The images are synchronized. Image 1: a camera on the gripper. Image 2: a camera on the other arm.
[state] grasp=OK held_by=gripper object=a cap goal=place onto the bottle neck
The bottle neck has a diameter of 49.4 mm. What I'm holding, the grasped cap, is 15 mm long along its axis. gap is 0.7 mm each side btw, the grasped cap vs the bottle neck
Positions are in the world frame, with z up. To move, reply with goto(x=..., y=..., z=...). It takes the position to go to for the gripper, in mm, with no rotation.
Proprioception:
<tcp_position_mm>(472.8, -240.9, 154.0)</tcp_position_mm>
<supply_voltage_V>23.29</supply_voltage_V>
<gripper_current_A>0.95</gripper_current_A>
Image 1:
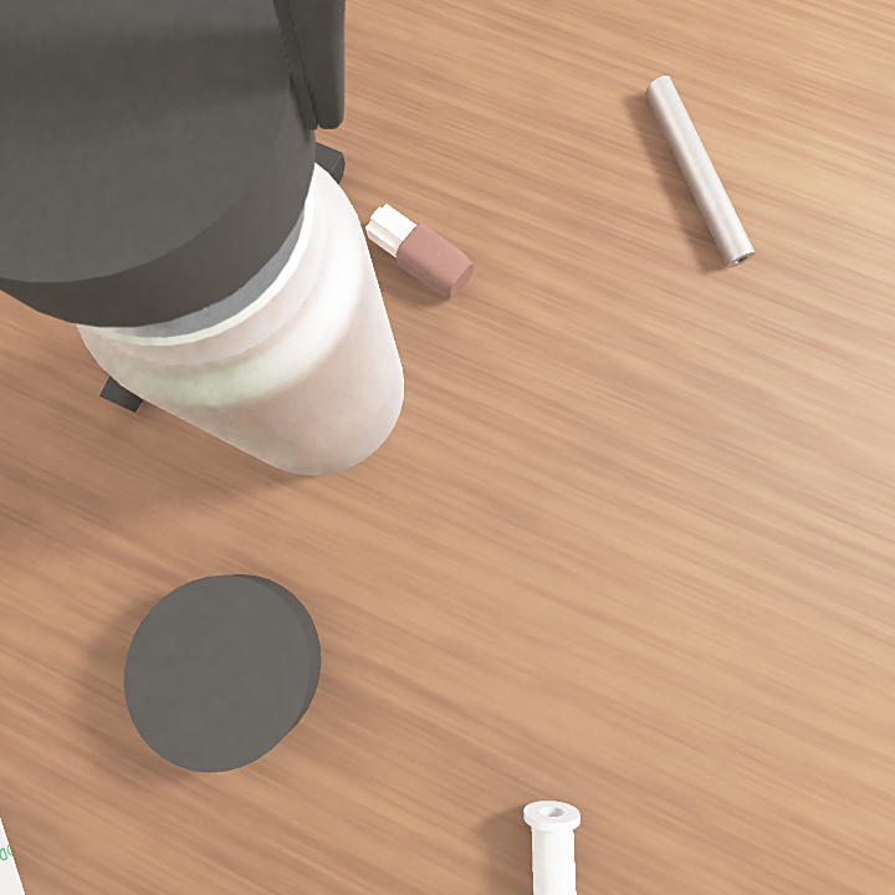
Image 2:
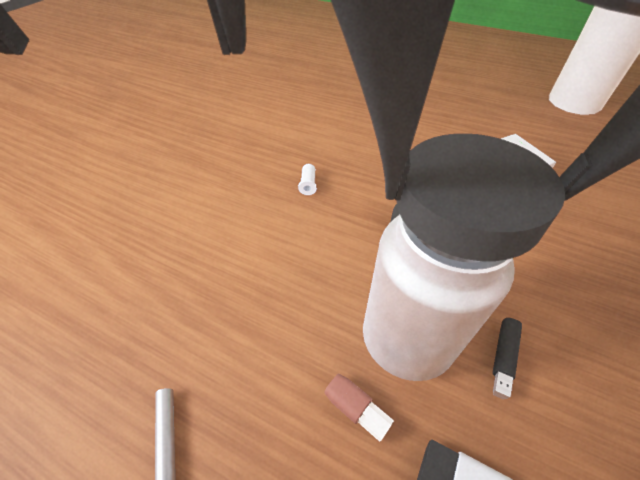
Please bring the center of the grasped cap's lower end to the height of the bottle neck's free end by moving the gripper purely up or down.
goto(x=472.8, y=-240.9, z=142.5)
